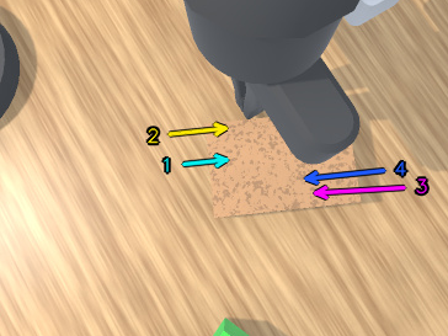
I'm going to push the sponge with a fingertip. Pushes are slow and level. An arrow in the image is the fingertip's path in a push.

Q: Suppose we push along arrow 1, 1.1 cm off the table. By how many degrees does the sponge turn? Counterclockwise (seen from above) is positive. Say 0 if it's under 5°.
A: 0
